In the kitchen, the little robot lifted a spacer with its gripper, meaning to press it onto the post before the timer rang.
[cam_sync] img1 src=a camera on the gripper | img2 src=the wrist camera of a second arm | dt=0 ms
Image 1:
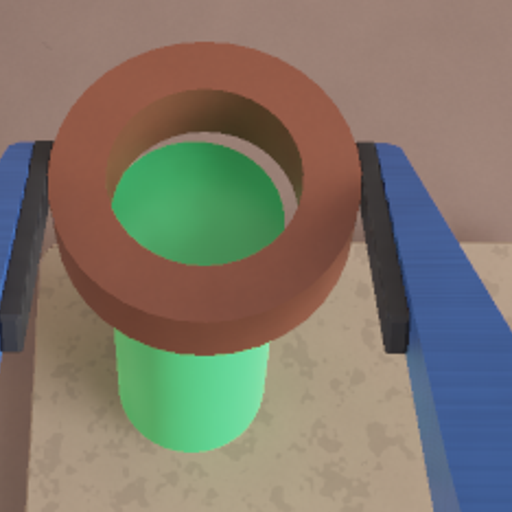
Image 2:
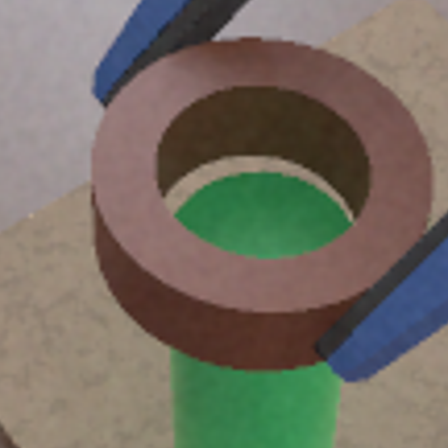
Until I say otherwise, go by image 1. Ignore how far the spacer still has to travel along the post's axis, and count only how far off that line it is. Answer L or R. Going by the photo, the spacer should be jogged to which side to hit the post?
L
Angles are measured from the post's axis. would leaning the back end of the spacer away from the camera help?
yes
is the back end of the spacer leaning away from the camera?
no
